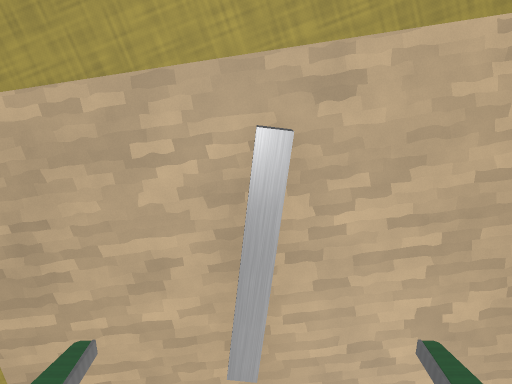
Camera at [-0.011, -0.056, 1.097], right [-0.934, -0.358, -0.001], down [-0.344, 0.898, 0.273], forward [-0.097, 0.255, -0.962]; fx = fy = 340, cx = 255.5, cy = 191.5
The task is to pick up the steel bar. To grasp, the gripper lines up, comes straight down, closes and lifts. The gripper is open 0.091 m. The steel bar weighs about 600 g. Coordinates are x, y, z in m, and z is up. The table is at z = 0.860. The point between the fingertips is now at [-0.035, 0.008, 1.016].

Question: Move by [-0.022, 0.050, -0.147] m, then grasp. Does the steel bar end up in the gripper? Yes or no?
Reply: Yes

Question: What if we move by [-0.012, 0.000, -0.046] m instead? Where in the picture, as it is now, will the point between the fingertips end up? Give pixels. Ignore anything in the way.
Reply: [282, 276]

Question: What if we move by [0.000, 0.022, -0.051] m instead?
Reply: [239, 303]

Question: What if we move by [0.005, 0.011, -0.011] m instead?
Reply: [231, 343]

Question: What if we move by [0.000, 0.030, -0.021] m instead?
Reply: [226, 370]

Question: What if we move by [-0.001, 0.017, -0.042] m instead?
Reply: [243, 307]

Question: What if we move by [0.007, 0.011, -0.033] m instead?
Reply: [229, 302]
